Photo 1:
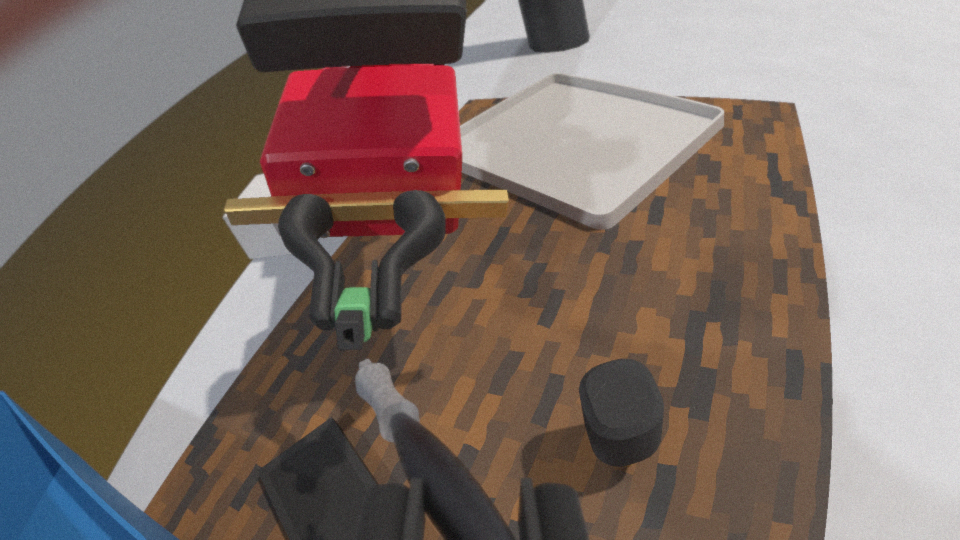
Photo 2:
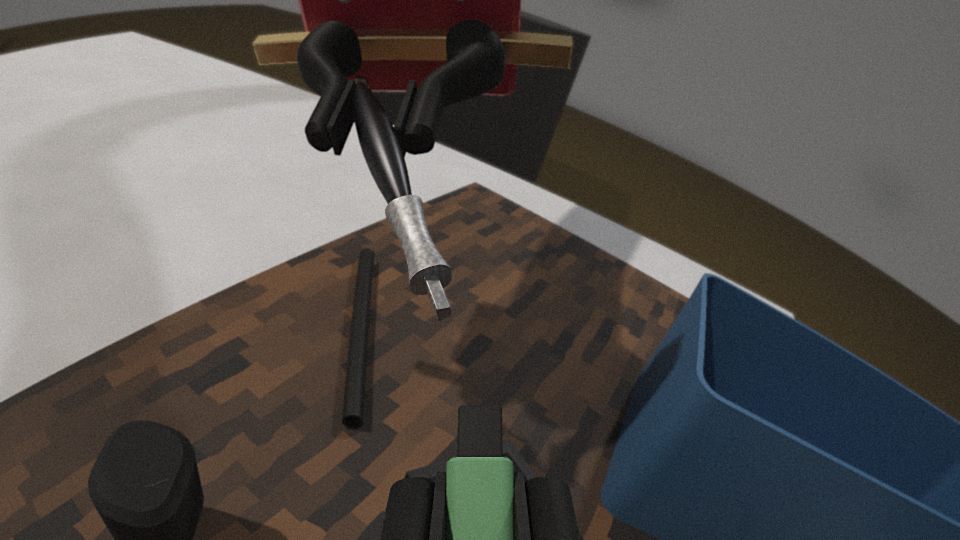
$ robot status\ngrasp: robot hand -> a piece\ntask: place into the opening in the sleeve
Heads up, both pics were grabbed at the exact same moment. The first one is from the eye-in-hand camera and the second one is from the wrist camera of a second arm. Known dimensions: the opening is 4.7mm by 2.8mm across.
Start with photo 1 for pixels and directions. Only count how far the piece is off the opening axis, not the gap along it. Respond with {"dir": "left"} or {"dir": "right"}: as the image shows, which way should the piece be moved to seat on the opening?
{"dir": "left"}
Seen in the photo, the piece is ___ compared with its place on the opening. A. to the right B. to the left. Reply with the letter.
A
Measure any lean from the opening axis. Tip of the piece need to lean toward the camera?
Yes
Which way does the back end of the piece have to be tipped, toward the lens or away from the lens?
Away from the lens
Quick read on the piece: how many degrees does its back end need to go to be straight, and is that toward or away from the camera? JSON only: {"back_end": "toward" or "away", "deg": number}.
{"back_end": "away", "deg": 8}
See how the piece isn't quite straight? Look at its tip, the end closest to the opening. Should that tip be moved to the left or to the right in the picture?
Right
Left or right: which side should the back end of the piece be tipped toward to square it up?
Left
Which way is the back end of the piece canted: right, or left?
It's canted right.
